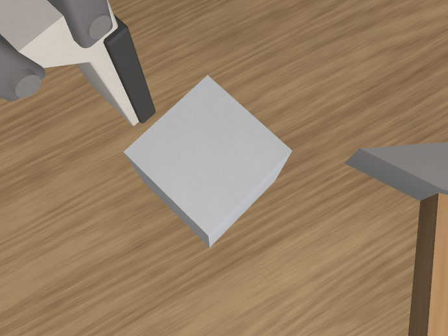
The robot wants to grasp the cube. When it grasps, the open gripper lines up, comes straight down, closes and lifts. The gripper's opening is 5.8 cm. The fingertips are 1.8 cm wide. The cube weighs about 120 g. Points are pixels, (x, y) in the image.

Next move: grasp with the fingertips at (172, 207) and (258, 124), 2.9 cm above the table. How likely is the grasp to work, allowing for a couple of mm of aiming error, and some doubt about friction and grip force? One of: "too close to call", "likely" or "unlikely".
too close to call
